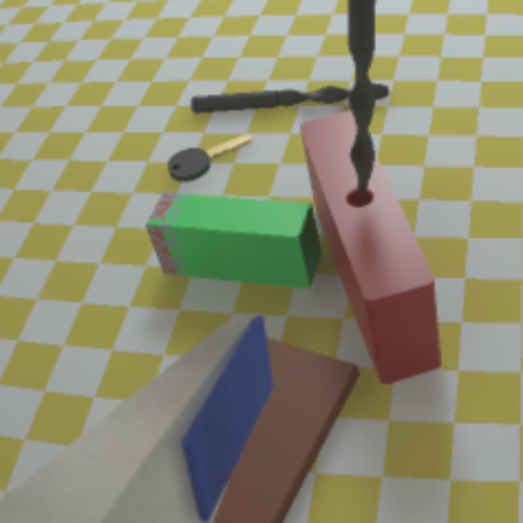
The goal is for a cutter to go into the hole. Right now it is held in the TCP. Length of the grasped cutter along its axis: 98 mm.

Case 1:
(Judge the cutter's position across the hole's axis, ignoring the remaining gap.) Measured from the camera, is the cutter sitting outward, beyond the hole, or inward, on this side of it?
Inward
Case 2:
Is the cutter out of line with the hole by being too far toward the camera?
Yes
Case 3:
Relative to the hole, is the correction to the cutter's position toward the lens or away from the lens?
Away from the lens
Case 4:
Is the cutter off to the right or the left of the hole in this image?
The right
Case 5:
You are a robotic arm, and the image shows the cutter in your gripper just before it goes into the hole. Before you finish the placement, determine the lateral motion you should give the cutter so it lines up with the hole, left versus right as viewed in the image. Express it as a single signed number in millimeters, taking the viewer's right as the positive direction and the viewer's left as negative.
-2 mm
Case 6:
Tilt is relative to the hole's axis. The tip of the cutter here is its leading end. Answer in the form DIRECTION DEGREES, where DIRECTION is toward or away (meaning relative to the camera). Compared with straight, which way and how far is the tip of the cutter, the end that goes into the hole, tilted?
toward 3
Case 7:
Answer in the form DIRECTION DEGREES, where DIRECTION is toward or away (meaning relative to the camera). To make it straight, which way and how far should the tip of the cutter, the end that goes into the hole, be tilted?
away 3
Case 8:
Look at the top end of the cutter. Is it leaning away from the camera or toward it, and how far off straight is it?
Away from the camera, 3 degrees
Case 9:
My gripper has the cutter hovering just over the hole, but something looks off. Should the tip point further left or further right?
Further right.
